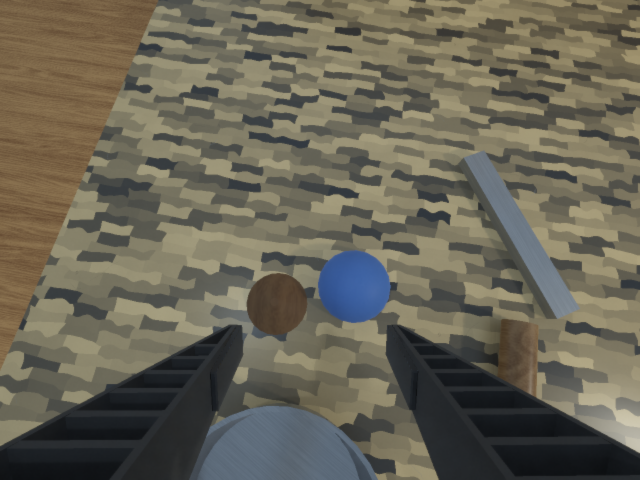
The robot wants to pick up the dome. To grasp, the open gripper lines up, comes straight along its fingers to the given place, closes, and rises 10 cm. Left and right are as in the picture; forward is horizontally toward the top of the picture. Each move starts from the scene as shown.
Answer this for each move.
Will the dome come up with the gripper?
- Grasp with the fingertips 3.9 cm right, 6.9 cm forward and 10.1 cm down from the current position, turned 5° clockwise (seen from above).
No.
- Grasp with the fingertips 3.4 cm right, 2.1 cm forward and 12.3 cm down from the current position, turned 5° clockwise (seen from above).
No.
